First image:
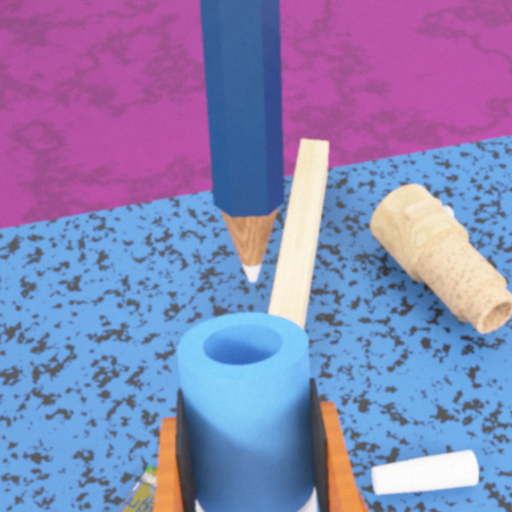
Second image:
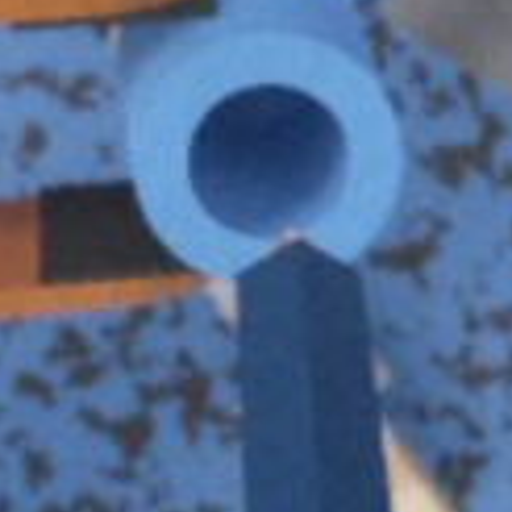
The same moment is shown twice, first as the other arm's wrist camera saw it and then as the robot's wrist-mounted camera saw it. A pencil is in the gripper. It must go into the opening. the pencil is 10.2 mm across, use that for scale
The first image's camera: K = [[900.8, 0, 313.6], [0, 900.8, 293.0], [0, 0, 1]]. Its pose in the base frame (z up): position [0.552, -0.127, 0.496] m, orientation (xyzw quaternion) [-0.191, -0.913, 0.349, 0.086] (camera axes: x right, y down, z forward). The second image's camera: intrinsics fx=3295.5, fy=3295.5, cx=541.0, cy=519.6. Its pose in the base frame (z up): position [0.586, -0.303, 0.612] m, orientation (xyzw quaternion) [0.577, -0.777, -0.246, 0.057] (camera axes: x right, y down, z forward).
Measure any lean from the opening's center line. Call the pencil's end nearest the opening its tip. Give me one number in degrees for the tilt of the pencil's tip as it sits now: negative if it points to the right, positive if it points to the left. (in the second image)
-4°
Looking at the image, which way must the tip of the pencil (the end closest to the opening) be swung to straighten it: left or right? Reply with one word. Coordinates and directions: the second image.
left
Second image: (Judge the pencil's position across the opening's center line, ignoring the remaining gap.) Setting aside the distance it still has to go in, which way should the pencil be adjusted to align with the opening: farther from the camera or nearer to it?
Nearer
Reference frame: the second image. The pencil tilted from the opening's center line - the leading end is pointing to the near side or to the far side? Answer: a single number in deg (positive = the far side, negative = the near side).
-1
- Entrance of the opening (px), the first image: [242, 343]
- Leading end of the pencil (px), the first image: [252, 280]
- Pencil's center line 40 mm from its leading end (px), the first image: [240, 9]
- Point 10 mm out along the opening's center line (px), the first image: [237, 286]
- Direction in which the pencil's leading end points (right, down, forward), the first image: [0.00, 0.86, 0.51]
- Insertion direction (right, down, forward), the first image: [0.04, 0.89, 0.46]
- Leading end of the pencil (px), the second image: [292, 237]
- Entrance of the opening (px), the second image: [268, 161]
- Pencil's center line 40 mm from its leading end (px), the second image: [314, 477]
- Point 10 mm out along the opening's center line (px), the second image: [280, 206]
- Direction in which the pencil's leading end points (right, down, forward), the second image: [-0.10, -0.45, 0.89]
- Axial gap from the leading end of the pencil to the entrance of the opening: 10.5 mm
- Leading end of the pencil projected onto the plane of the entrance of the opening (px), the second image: [279, 189]
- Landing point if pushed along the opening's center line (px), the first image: [257, 340]
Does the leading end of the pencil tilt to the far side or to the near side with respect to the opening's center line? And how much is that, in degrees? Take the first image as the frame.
Far side, 4 degrees
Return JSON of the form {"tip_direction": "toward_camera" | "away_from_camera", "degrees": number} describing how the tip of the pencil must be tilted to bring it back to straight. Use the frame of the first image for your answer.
{"tip_direction": "toward_camera", "degrees": 4}
